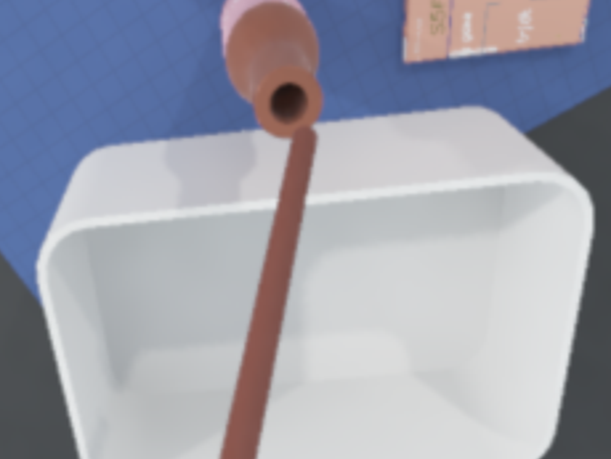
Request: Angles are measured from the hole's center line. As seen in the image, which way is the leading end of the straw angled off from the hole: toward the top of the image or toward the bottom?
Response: top

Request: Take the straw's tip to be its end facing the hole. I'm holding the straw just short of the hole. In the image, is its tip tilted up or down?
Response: Up

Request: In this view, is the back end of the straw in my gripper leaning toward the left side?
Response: Yes

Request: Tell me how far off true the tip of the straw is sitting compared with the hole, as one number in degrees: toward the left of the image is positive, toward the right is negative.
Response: -11°

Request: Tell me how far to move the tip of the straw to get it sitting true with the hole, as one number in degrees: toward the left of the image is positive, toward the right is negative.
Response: 11°

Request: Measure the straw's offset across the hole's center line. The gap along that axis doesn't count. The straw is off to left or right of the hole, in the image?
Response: Right

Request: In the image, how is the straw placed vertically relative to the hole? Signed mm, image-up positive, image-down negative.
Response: -0.9 mm
